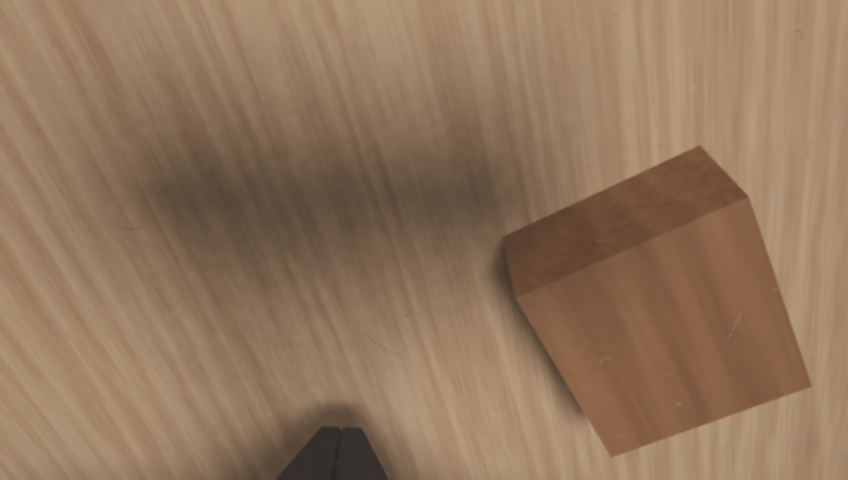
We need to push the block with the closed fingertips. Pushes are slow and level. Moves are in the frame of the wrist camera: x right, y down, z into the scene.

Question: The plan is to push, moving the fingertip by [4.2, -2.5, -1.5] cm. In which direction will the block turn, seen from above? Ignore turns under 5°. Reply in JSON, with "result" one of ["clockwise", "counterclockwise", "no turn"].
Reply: {"result": "clockwise"}

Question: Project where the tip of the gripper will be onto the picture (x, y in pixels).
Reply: [602, 316]
